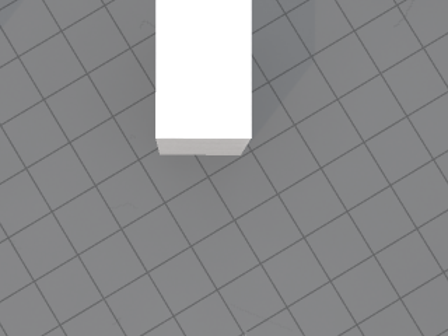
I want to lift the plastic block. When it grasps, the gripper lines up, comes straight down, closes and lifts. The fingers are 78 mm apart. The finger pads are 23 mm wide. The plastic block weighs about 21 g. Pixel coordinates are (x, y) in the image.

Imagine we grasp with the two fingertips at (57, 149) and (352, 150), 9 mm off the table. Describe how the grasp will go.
It's held firmly, and lifts cleanly.
